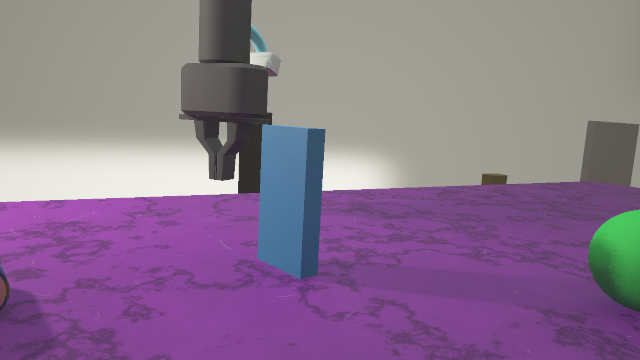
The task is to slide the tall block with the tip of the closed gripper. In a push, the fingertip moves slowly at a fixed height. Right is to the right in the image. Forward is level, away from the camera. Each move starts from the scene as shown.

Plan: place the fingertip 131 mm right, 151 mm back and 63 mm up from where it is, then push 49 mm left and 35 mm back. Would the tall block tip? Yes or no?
Yes

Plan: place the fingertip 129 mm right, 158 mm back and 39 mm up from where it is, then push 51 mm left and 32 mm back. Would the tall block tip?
Yes

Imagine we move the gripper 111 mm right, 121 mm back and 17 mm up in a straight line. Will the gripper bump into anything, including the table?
No.

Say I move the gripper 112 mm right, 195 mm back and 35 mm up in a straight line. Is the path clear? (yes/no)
no
